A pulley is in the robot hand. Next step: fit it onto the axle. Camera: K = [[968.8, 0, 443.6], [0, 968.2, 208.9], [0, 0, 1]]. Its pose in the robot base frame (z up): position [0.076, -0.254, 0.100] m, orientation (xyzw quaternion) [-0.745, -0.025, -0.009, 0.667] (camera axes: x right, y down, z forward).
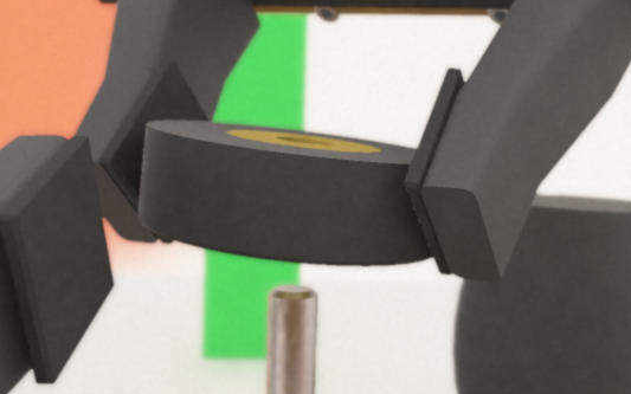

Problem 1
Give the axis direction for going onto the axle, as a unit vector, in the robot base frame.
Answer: [0.00, 0.00, -1.00]
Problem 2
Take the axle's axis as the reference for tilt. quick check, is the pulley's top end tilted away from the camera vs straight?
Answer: no
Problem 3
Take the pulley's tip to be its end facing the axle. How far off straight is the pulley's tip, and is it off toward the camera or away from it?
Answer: 2.0°, away from the camera
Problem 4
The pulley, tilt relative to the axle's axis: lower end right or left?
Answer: Left
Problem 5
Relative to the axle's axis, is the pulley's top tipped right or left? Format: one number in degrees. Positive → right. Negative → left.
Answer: 4.6
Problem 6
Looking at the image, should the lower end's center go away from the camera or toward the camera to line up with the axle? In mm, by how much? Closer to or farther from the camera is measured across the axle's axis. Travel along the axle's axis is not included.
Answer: 0.4 mm away
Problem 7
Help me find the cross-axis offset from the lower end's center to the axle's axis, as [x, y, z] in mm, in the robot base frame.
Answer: [0.1, 0.4, 0.0]
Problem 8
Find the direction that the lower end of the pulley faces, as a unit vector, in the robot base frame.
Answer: [-0.08, 0.02, -1.00]
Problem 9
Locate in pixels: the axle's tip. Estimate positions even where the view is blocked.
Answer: (293, 288)
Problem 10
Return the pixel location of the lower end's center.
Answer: (294, 233)
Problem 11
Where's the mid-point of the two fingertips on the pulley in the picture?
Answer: (274, 218)
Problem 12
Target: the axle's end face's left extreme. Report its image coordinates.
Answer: (274, 288)
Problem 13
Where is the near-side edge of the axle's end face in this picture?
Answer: (293, 292)
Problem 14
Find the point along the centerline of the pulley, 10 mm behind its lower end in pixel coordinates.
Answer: (301, 166)
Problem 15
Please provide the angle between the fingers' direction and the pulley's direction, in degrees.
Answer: 43.1
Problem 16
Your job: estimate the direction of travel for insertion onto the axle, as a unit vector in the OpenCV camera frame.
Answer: [-0.05, 0.99, 0.11]
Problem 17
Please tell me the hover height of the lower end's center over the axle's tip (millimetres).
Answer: 8.2
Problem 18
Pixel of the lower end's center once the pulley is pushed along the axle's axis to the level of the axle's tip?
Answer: (292, 288)
